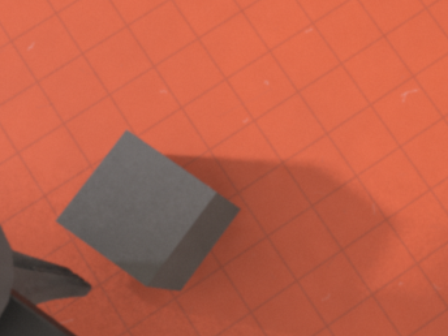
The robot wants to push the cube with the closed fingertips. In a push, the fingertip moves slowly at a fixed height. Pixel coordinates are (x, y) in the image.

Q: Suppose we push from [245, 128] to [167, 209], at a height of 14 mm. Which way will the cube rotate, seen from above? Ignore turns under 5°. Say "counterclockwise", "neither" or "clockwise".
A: neither
